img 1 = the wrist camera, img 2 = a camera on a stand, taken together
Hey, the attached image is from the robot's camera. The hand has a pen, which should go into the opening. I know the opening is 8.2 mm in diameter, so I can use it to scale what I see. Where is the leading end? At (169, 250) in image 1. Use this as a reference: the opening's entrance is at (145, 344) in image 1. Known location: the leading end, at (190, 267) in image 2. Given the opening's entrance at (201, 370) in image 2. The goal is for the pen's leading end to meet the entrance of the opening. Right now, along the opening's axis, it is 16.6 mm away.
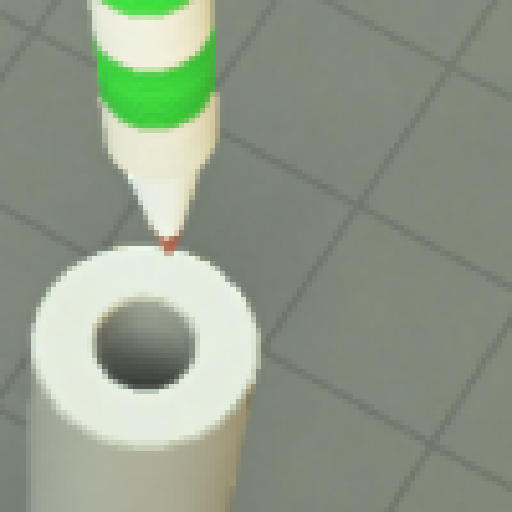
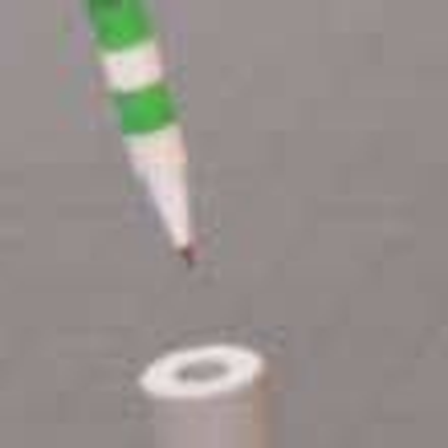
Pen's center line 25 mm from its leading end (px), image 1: (155, 57)
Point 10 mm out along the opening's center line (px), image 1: (151, 282)
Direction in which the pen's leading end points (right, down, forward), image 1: [0.10, 0.32, 0.94]
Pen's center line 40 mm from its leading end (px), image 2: (115, 7)
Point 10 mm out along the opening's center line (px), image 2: (190, 308)
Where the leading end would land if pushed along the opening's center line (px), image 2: (209, 372)
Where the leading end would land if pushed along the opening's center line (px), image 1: (157, 356)
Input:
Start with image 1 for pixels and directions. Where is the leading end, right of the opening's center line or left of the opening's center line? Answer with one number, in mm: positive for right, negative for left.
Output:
1
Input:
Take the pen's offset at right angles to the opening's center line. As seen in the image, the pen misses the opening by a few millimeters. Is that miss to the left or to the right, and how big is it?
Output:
To the right, 1 mm
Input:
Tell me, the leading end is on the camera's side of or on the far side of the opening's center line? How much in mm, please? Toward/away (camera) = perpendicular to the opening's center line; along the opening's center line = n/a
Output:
Camera's side, 1 mm
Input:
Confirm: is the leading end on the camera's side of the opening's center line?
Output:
Yes
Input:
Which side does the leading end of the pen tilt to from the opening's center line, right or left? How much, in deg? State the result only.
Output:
Right, 6 degrees
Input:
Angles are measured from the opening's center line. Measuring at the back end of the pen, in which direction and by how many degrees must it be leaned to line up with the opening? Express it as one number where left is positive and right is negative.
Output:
-6°
